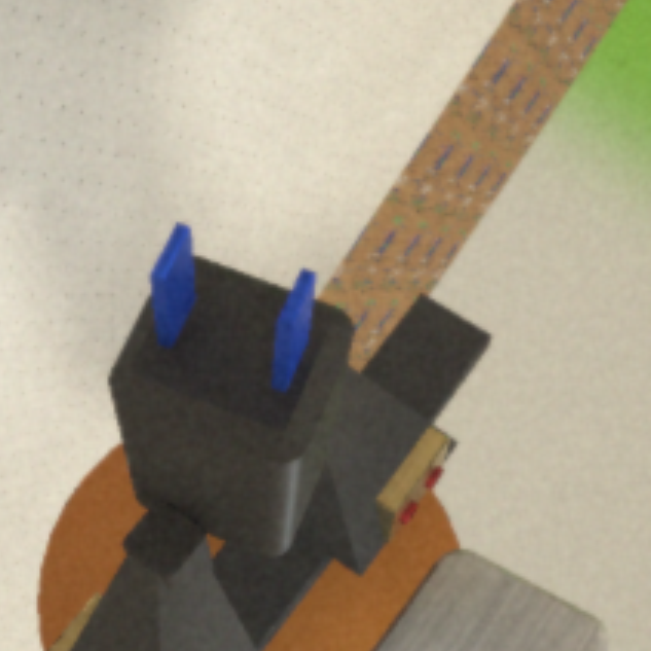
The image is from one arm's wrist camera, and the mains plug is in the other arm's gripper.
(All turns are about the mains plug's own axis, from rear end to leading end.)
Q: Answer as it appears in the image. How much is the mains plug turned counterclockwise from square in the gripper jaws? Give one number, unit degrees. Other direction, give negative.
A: 14.5

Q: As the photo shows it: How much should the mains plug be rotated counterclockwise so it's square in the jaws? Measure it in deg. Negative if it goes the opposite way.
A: -14.5

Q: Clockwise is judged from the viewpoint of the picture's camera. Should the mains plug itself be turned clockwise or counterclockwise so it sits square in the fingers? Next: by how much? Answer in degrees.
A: clockwise, 14.5°
